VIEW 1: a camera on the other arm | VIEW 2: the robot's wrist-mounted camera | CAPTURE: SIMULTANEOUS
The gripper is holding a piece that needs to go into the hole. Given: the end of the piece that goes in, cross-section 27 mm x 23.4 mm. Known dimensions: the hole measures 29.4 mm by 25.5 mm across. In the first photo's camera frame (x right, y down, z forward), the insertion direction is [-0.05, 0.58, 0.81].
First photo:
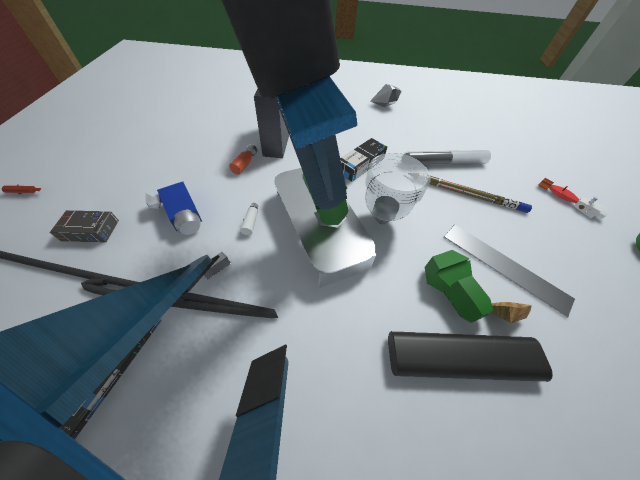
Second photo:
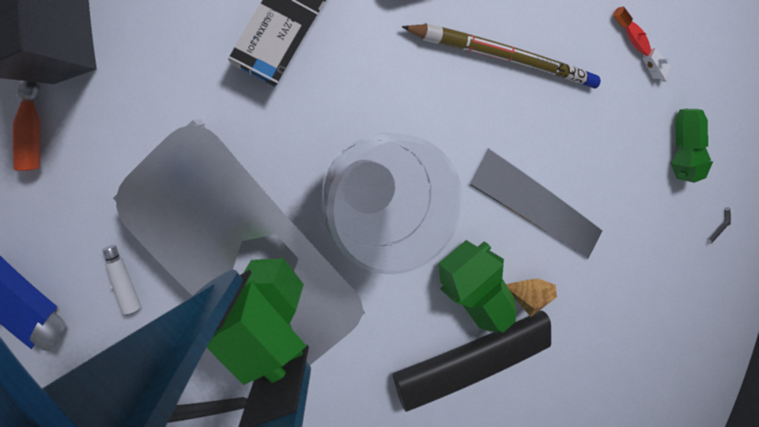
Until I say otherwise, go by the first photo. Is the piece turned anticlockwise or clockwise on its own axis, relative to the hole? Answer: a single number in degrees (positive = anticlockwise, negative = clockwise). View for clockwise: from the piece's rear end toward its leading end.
-4

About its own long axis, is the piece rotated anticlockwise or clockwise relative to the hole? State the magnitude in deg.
4° clockwise

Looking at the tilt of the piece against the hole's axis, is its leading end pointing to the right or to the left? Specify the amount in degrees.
16° right

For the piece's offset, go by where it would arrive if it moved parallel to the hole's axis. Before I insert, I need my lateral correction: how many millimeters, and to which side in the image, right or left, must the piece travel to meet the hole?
3.3 mm, left

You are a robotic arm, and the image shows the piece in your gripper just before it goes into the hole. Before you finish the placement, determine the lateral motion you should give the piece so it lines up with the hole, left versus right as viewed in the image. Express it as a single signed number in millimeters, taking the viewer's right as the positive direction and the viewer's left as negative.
-3.3 mm

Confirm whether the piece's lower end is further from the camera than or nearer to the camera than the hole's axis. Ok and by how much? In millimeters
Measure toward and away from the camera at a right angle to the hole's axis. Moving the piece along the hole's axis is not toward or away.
4.5 mm nearer

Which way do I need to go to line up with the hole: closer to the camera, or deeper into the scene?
Deeper into the scene.

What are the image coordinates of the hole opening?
(330, 215)

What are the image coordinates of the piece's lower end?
(334, 217)

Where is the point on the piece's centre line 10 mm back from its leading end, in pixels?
(331, 209)

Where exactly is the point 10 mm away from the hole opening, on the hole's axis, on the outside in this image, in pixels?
(331, 207)

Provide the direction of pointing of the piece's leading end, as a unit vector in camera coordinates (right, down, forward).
[0.23, 0.55, 0.80]

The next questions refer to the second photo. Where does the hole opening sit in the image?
(265, 265)

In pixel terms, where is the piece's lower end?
(275, 276)

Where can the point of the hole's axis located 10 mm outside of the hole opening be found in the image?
(265, 274)

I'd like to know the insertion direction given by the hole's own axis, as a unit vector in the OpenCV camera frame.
[-0.28, -0.23, 0.93]

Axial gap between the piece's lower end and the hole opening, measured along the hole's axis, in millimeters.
3.1 mm

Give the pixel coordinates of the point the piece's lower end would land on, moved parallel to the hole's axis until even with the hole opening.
(275, 273)

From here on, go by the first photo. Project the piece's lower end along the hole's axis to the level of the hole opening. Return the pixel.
(333, 219)
